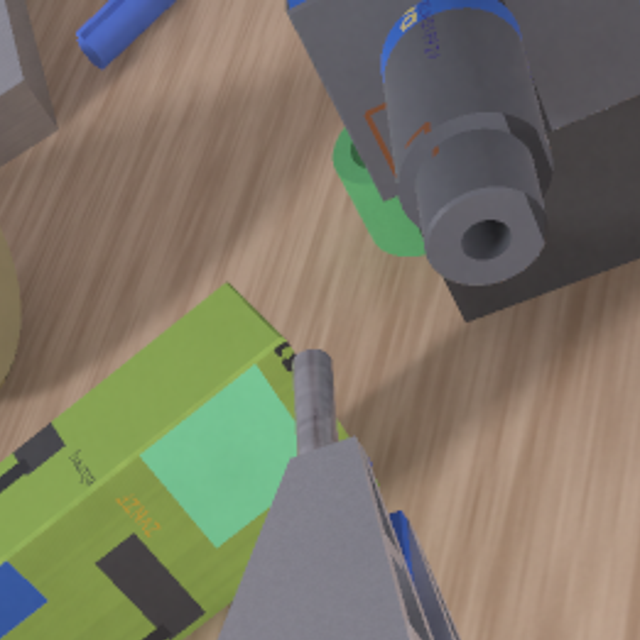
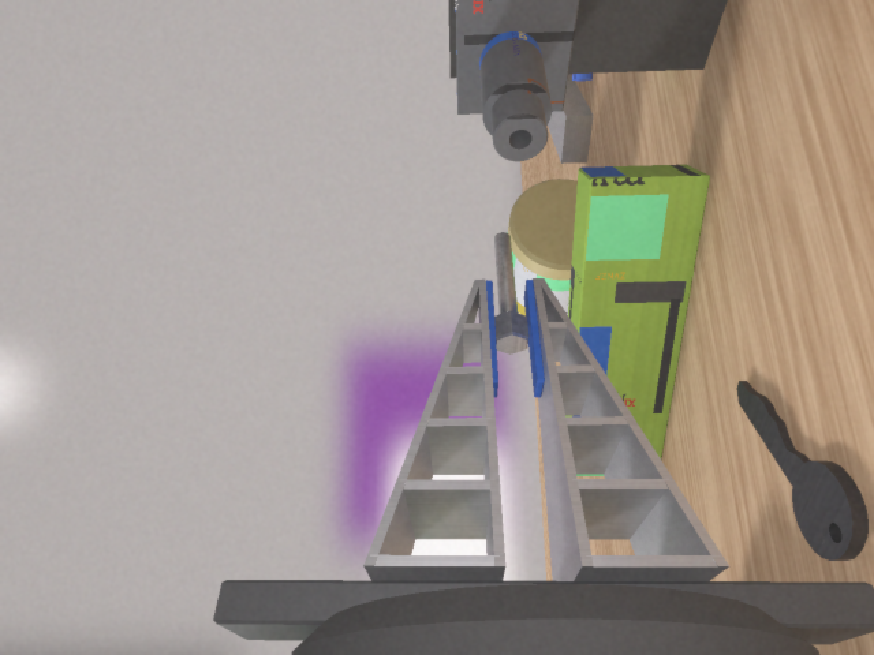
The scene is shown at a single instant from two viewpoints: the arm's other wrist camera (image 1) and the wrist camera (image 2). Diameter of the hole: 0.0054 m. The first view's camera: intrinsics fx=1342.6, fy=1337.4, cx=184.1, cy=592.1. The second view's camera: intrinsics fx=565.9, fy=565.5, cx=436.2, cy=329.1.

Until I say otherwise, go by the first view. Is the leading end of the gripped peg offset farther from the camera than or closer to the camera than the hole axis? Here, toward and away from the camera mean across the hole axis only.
farther
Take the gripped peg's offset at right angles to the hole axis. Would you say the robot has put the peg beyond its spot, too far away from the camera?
Yes
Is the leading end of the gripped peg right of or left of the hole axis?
left
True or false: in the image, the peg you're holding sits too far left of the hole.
True
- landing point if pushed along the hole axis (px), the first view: [306, 279]
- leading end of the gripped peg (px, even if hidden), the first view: [311, 360]
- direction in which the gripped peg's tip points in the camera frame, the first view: [0.01, -0.80, 0.60]
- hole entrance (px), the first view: [486, 240]
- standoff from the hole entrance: 12.8 mm
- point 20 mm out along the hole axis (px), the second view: [527, 194]
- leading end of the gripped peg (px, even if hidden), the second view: [502, 236]
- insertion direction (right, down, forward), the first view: [0.01, -0.80, 0.60]
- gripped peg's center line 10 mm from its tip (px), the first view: [316, 429]
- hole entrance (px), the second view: [520, 139]
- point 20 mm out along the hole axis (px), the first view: [511, 370]
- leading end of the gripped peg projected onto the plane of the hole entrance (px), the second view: [499, 203]
